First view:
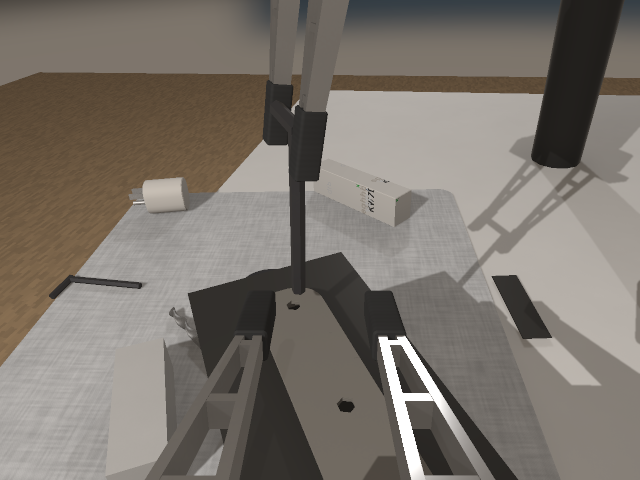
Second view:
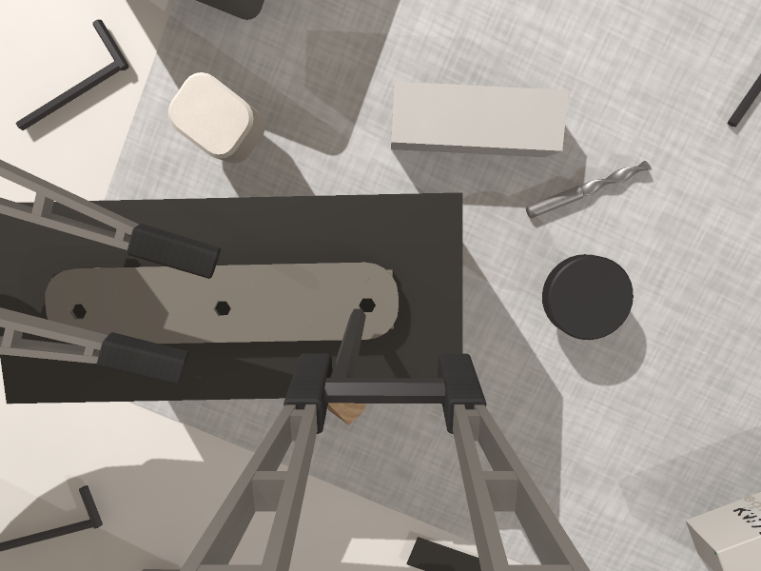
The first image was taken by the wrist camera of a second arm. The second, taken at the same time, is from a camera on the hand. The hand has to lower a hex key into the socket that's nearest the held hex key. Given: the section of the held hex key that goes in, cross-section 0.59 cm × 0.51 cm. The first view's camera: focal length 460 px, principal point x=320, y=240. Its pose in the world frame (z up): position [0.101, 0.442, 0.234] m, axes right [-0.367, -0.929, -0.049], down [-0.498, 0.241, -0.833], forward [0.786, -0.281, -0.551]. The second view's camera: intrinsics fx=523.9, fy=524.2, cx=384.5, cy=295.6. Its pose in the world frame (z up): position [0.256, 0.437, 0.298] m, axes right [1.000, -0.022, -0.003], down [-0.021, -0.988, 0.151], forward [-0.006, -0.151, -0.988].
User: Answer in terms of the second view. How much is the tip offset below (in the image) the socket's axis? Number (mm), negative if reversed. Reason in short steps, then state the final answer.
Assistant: Tip at x=358, y=315, socket at x=367, y=305
Gap along the axis ≈ 9.5 mm
Pushed straight in, it lands at x=359, y=310
Its miss has a component of 5.1 px toward the bottom of the picture
Scale that way ≈ 2.58 px/mm
Offset = 5.1 / 2.58 = 2.0 mm
Answer: +2.0
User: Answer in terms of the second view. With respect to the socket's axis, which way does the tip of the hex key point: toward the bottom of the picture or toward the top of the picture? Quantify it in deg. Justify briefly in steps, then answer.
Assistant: Tip at x=358, y=315
50 mm back along its center line: x=346, y=361
If it were straight, that would be at x=348, y=350
The difference has a component of 11.3 px toward the bottom of the picture
At about 3.6 px/mm, that's 11.3 / 3.6 = 3.1 mm
Its tail end leans asin(3.1 / 50) = 4° that way, so its tip points toward the top of the picture
Answer: 4 degrees up
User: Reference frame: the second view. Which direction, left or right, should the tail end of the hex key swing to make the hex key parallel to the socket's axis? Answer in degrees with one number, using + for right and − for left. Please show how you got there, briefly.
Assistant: Tip at x=358, y=315
50 mm back along its center line: x=346, y=361
If it were straight, that would be at x=348, y=350
The difference has a component of 2.0 px left
At about 3.7 px/mm, that's 2.0 / 3.7 = 0.5 mm
Its tail end leans asin(0.5 / 50) = 1° that way, so its tip points right
Answer: +1
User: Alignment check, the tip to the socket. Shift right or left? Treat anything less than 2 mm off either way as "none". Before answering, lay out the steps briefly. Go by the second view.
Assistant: Tip at x=358, y=315, socket at x=367, y=305
Gap along the axis ≈ 9.5 mm
Pushed straight in, it lands at x=359, y=310
Its miss has a component of 7.9 px left
Scale that way ≈ 2.62 px/mm
Offset = 7.9 / 2.62 = 3.0 mm
Answer: right
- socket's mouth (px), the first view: x=293, y=305
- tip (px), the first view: x=298, y=291
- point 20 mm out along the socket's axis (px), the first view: x=289, y=268
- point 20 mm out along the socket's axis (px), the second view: x=365, y=315
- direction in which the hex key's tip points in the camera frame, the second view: [0.01, -0.21, 0.98]
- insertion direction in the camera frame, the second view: [0.00, -0.15, 0.99]
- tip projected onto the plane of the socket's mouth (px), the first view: x=300, y=308
